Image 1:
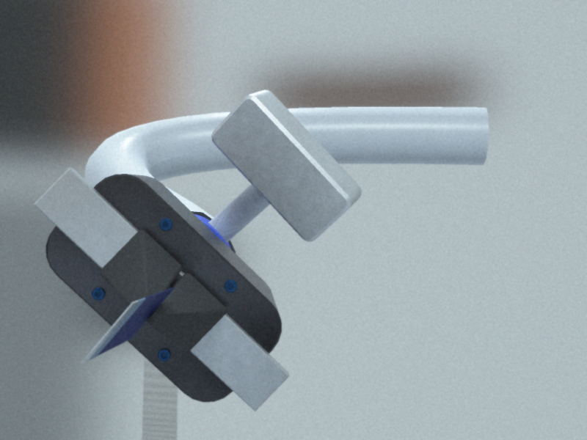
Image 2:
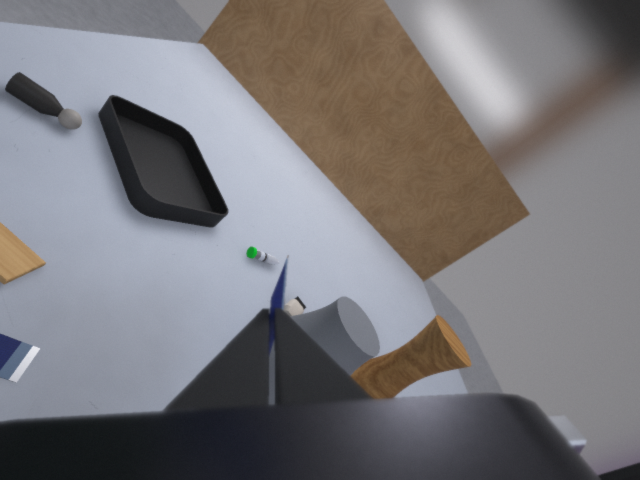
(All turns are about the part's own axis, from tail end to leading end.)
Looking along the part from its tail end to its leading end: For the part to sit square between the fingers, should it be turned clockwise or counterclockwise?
Counterclockwise
